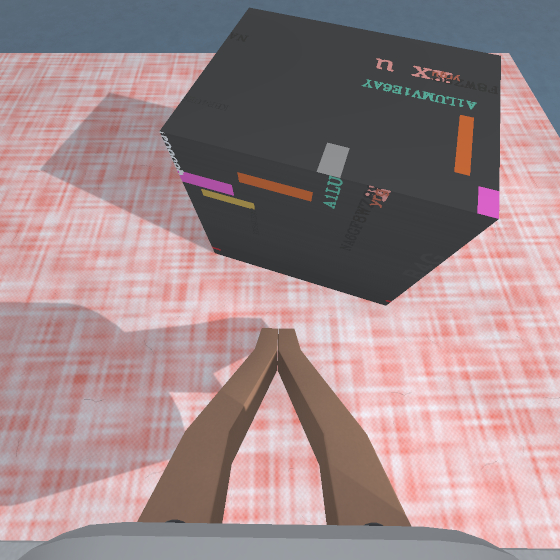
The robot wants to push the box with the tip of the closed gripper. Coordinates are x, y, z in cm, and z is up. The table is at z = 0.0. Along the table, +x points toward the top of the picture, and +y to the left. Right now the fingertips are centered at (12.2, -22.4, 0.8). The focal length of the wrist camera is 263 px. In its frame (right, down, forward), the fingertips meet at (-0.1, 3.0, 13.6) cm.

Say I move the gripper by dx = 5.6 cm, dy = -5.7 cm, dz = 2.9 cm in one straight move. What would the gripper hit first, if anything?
The box

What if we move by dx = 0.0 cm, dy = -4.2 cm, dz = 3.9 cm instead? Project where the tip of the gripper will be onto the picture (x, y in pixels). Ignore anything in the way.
(388, 320)

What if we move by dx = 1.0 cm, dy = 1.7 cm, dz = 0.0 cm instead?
(246, 319)
